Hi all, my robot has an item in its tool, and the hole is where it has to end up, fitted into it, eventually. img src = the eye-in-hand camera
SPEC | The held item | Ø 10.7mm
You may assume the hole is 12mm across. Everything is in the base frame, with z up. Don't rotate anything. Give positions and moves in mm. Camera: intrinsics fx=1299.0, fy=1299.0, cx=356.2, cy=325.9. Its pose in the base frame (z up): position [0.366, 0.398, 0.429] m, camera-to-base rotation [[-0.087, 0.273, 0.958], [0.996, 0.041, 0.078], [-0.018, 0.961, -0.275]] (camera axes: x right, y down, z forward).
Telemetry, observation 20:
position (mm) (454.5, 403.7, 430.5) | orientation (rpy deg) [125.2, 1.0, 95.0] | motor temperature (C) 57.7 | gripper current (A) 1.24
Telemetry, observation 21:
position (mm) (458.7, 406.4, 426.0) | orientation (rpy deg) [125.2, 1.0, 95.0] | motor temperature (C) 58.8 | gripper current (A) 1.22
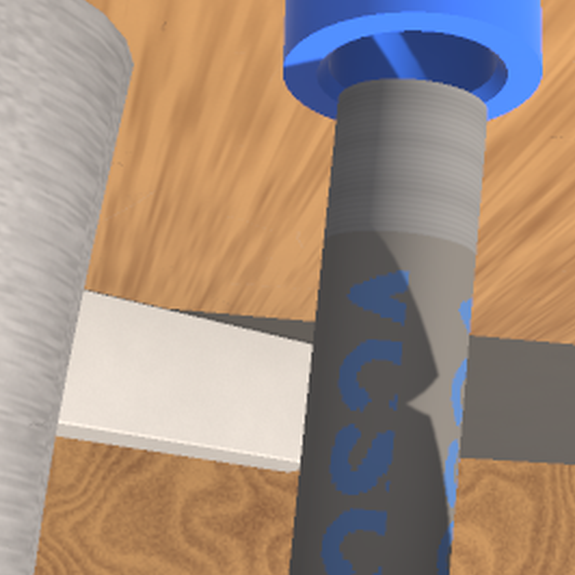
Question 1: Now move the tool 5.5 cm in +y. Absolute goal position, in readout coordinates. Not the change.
(458.7, 461.4, 426.0)

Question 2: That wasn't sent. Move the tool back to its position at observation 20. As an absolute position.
(454.5, 403.7, 430.5)

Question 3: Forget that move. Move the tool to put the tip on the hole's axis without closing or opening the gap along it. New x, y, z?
(458.4, 406.3, 426.0)
